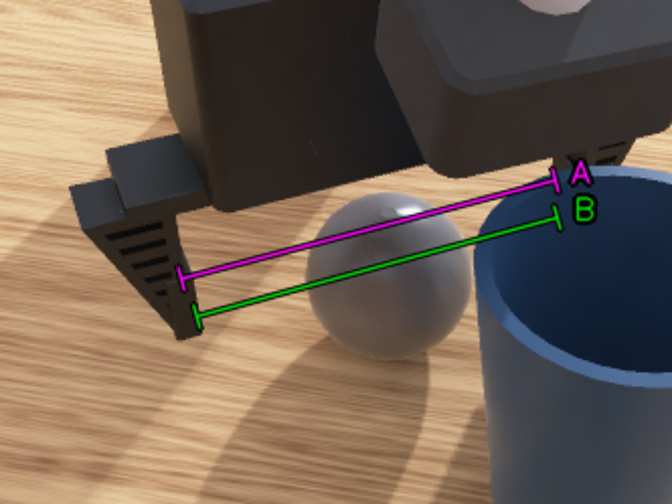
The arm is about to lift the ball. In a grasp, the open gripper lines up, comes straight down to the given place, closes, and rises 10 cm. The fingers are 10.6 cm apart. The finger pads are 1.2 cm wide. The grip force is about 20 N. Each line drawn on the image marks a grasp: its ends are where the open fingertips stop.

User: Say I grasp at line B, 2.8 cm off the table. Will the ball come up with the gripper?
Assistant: Yes
